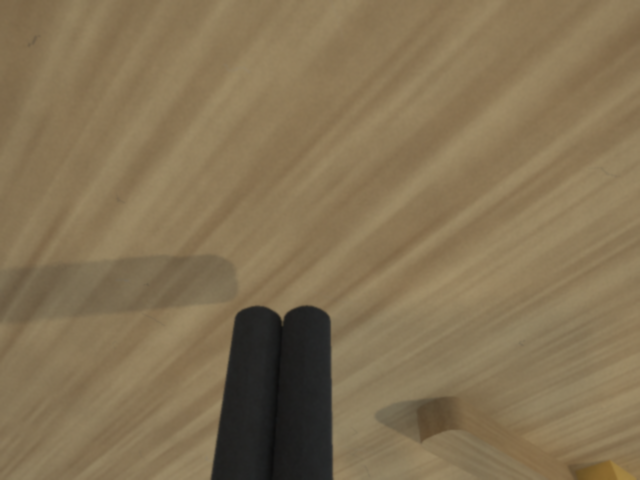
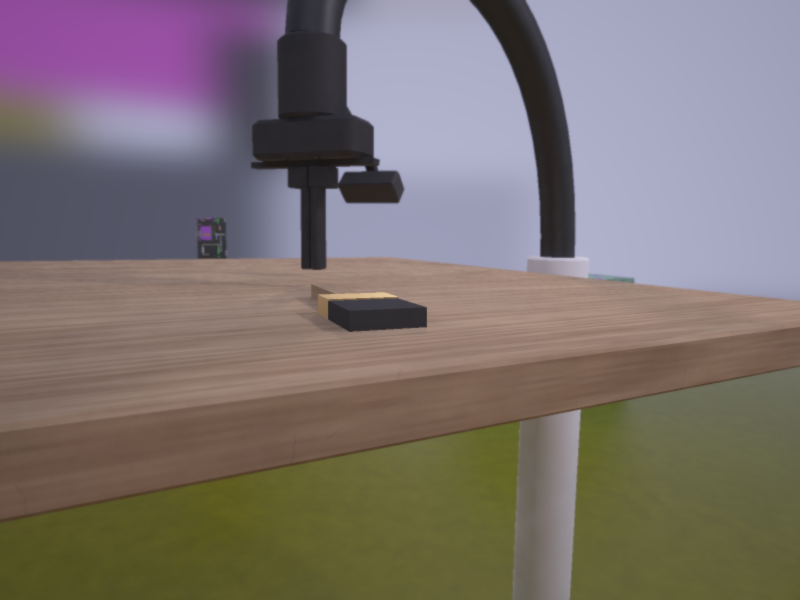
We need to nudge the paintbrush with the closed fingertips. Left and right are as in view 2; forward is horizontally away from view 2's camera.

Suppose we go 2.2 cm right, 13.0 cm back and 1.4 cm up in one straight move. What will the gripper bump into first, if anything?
Nothing
